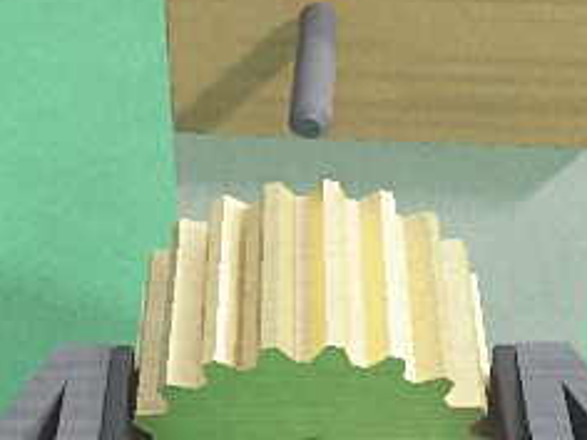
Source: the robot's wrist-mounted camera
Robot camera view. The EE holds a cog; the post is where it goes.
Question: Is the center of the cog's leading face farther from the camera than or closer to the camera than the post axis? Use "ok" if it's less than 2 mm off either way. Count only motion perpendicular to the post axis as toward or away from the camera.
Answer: Closer

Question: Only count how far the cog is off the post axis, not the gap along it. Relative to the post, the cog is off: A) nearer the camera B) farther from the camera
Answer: A

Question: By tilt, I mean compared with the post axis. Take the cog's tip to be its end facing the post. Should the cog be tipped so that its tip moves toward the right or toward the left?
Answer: Its tip should move toward the right.

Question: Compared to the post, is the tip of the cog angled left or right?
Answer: Left.

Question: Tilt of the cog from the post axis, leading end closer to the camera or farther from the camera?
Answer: Closer

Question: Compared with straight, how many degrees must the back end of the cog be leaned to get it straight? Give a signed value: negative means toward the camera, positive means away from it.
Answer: -8°
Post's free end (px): [308, 128]
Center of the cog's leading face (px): [310, 292]
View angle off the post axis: 39°
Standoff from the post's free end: 32.8 mm
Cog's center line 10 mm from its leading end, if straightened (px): [303, 374]
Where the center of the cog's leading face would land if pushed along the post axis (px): [325, 86]
